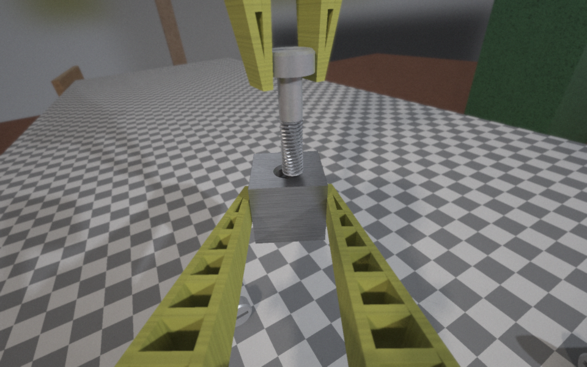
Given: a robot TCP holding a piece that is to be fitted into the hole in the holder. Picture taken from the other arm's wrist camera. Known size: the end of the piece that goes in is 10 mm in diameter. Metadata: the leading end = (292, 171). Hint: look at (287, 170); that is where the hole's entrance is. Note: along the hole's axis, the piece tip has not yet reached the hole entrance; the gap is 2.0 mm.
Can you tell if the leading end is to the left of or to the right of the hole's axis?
Right
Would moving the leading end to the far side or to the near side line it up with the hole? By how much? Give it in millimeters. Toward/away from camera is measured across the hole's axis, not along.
Far side, 4.1 mm
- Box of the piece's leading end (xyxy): [282, 166, 302, 176]
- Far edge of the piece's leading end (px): (292, 166)
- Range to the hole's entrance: 12.9 cm
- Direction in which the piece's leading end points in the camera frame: [0.03, 0.84, 0.54]
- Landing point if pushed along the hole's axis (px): (292, 175)
